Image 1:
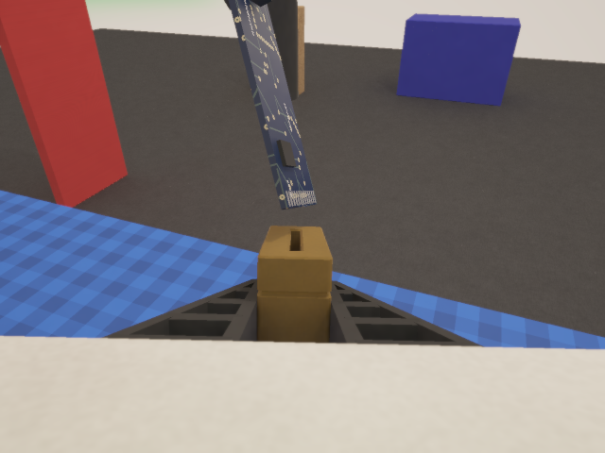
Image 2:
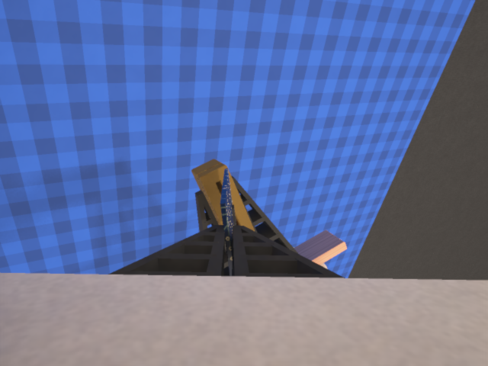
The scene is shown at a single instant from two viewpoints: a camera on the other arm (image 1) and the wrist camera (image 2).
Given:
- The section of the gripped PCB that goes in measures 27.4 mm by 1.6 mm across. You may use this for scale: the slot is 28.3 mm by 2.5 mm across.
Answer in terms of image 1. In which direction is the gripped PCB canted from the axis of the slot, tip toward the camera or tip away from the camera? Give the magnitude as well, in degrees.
toward, 8°
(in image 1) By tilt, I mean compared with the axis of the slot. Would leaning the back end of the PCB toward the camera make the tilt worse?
No
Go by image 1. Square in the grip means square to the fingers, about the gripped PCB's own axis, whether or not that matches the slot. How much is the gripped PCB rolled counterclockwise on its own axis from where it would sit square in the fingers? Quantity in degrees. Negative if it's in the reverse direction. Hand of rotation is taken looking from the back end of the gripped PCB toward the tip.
+8
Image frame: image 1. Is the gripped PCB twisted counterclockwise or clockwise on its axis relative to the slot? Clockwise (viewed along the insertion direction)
clockwise
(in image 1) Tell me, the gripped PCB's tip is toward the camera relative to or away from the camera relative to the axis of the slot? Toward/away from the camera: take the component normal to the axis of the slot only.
away
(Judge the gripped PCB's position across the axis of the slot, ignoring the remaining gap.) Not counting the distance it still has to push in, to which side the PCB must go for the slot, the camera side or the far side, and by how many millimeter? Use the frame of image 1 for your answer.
To the camera side, 7.3 mm.
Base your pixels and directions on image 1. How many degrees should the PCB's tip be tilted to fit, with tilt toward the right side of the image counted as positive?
-16°
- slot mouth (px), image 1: (295, 238)
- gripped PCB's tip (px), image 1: (301, 206)
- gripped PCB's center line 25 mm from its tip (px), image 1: (277, 112)
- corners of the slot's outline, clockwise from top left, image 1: (291, 229), (300, 229), (301, 250), (289, 250)
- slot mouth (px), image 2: (228, 206)
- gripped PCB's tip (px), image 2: (229, 196)
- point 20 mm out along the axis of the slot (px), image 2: (241, 218)
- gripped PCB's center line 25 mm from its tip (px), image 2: (229, 210)
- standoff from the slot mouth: 7.1 mm
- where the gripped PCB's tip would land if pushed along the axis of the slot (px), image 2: (225, 192)
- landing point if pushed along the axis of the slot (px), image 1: (300, 233)
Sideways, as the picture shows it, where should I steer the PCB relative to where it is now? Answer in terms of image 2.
Further right
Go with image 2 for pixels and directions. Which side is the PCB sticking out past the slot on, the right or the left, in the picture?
left
